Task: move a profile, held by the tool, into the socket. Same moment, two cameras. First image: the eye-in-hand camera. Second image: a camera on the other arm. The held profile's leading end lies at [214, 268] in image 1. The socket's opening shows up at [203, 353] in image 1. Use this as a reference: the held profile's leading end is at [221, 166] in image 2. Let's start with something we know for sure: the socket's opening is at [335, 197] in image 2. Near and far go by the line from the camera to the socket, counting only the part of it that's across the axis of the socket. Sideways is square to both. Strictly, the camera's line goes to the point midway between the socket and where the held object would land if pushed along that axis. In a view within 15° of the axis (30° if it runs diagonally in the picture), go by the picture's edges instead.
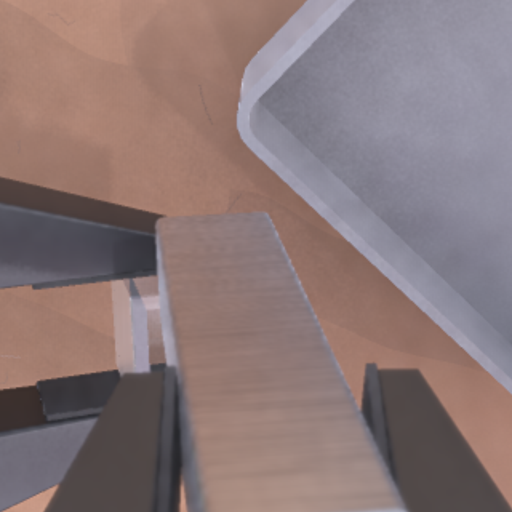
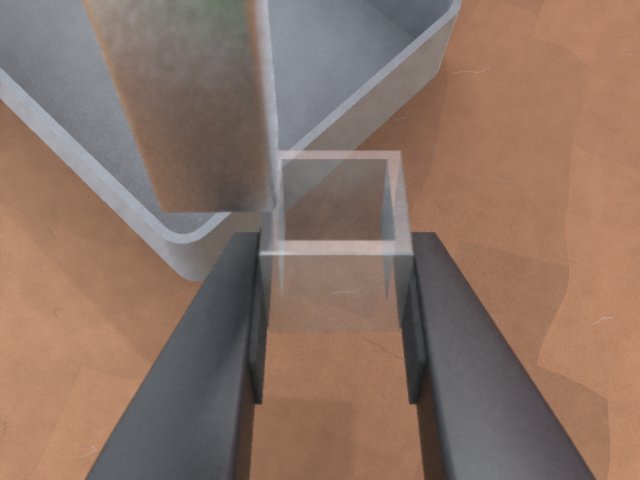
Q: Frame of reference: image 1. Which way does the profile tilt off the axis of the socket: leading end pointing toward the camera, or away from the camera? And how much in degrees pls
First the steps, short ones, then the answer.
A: Leading end at [214, 268]
50 mm back along its center line: [253, 408]
If it were straight, that would be at [303, 405]
The difference has a component of 19.6 px toward the camera
At about 6.18 px/mm, that's 19.6 / 6.18 = 3.2 mm
Its rear end leans asin(3.2 / 50) = 4° that way, so its leading end points away from the camera
So: 4° away

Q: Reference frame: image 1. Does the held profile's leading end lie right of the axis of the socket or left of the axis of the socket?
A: Right

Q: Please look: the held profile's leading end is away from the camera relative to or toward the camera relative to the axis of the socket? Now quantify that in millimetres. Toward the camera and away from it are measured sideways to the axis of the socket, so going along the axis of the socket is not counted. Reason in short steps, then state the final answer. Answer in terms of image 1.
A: Image 1: leading end at [214, 268], socket at [203, 353]
Image 2: leading end at [221, 166], socket at [335, 197]
Let g be the gap along the axis, d the offset away from image 1's camera, and s the offset to the right in image 1
s ≈ 9.7 mm
In image 1 it looks -12.5 mm out along the axis: 0.5 g + 0.87 d - 0.04 s = -12.5
In image 2 it looks -20.5 mm across the axis (right is positive): 0.88 d - 0.47 s = -20.5
Solving: g = 7.3 mm, d = -18.1 mm
So: 18.1 mm toward

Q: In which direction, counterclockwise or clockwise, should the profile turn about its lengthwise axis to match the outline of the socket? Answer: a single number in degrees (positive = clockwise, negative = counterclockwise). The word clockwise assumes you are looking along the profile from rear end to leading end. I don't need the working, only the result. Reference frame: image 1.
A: +1
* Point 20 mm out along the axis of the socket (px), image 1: [229, 404]
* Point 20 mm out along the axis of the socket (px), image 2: [337, 112]
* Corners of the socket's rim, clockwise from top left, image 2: [281, 159], [387, 159], [395, 240], [276, 240]
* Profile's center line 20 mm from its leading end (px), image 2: [204, 83]
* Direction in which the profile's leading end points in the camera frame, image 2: [0.00, 0.53, 0.85]
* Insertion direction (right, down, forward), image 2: [0.00, 0.64, 0.77]
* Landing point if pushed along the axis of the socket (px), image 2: [226, 194]
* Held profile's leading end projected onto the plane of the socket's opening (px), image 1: [204, 253]
